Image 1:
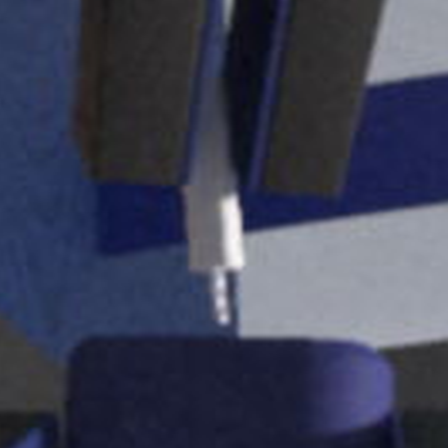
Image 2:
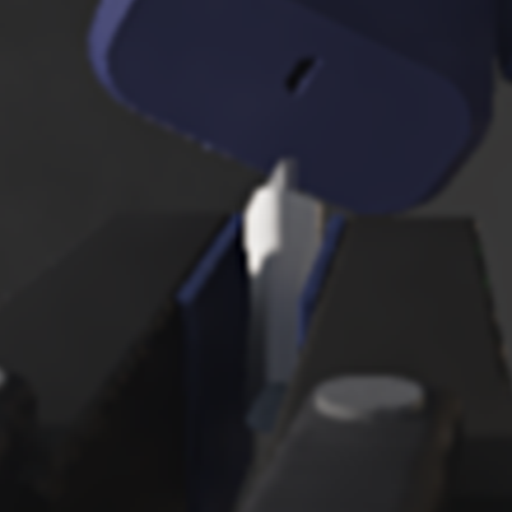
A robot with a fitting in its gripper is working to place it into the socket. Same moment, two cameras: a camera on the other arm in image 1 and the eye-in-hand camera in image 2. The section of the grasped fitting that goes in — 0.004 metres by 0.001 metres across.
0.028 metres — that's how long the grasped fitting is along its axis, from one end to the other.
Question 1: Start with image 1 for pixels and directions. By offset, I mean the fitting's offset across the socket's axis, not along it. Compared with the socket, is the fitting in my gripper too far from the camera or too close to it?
It's too far from the camera.
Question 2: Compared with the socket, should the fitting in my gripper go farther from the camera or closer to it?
It should go closer to the camera.
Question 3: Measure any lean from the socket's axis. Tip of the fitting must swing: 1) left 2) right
1
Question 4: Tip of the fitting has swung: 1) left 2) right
2
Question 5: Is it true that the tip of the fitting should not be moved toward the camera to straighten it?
No
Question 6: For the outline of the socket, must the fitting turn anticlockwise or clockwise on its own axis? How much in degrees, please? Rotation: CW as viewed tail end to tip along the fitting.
Hard to tell from this view: probably between 22° clockwise and 7° anticlockwise. A closer look or another angle would help.
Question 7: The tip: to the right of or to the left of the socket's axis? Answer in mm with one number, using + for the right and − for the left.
-0.6
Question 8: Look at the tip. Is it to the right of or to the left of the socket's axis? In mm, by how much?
left, 0.6 mm
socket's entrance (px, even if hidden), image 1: (226, 342)
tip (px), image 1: (221, 322)
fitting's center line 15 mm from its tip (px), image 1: (210, 190)
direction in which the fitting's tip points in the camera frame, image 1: [0.09, 0.99, 0.07]
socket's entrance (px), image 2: (299, 75)
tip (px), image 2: (281, 173)
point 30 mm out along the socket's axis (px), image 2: (243, 335)
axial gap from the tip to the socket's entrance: 3.0 mm
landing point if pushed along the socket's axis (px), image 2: (286, 151)
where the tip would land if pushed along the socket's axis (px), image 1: (220, 349)
